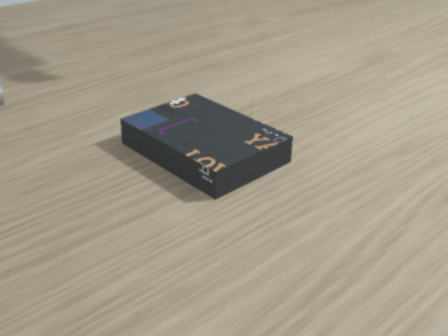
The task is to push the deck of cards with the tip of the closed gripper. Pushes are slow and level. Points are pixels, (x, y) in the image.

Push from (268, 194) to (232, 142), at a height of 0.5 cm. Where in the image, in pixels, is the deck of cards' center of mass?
(204, 140)

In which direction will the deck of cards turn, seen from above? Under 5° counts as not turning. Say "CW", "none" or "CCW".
CCW
